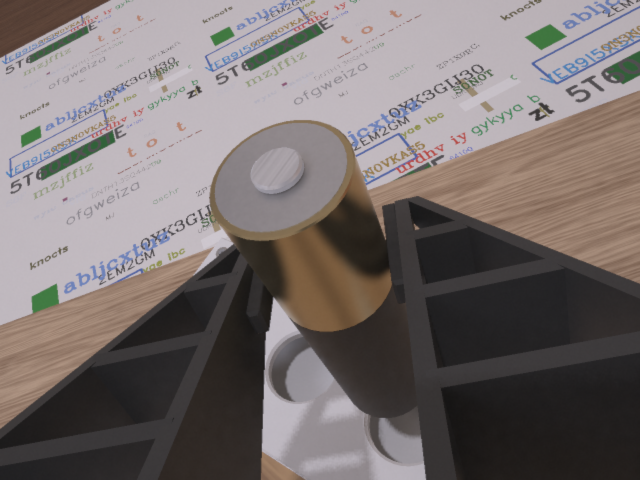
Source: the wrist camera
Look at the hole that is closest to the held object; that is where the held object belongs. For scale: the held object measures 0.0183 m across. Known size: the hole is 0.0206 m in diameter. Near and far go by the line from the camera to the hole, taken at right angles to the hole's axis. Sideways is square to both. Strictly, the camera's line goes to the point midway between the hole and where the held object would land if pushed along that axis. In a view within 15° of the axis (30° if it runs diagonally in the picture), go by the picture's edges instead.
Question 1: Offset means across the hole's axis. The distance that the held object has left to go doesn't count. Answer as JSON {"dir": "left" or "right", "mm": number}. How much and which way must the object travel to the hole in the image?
{"dir": "left", "mm": 0.9}

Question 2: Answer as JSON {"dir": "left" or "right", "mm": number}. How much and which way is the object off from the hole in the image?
{"dir": "right", "mm": 0.9}
